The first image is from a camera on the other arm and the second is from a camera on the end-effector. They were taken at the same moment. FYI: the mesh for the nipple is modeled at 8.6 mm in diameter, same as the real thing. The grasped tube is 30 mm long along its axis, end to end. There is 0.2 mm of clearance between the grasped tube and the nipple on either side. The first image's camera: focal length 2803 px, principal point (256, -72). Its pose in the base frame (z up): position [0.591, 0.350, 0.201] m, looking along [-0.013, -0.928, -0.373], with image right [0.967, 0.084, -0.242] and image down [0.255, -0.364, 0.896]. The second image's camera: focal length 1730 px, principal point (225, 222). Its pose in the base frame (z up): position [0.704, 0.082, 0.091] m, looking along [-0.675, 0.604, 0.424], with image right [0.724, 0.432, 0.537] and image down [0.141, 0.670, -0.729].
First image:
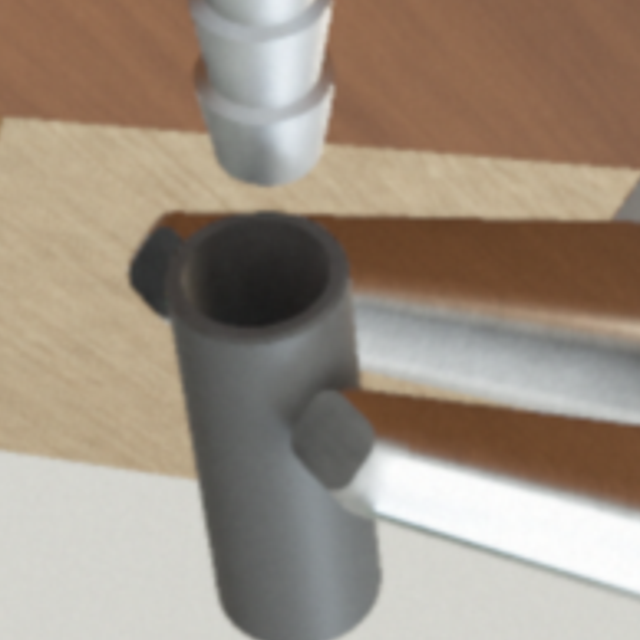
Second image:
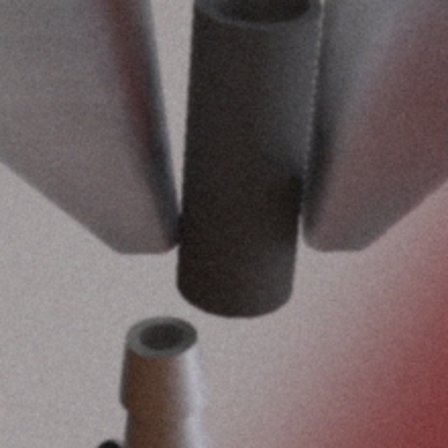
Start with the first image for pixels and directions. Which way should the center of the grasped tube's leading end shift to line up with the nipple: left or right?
right

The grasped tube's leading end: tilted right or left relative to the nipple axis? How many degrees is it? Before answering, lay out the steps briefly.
Leading end at (256, 272)
20 mm back along its center line: (286, 486)
If it were straight, that would be at (268, 472)
The difference has a component of 17.2 px right
At about 15.42 px/mm, that's 17.2 / 15.42 = 1.1 mm
Its rear end leans asin(1.1 / 20) = 3° that way, so its leading end points left
Final answer: 3 degrees left

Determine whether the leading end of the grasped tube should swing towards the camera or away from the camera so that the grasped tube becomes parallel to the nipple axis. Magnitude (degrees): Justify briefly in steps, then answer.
Leading end at (256, 272)
20 mm back along its center line: (286, 486)
If it were straight, that would be at (268, 472)
The difference has a component of 15.8 px towards the camera
At about 12.62 px/mm, that's 15.8 / 12.62 = 1.3 mm
Its rear end leans asin(1.3 / 20) = 4° that way, so its leading end points away from the camera
Final answer: 4 degrees towards

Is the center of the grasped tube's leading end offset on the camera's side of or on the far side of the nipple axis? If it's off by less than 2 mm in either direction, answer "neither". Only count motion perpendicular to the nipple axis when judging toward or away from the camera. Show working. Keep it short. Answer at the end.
The first image: leading end at (256, 272), nipple at (267, 146)
The second image: leading end at (234, 287), nipple at (161, 336)
Let g be the gap along the axis, d the offset away from the first image's camera, and s the offset to the right in the first image
s ≈ -1.1 mm
In the first image it looks 7.6 mm out along the axis: 0.68 g - 0.73 d = 7.6
In the second image it looks 7.1 mm across the axis (right is positive): -0.85 d + 0.53 s = 7.1
Solving: g = 1.5 mm, d = -9.0 mm
Final answer: camera's side

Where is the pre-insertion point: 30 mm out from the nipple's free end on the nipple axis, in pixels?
(282, 439)

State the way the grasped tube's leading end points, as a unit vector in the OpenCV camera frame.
[-0.10, -0.77, -0.63]

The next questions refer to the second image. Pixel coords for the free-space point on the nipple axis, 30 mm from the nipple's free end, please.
(148, 42)

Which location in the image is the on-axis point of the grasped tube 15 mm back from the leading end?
(245, 150)

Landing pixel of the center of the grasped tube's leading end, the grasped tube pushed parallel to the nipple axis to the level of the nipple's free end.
(234, 299)

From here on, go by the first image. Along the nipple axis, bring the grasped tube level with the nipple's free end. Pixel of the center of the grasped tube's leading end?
(255, 258)
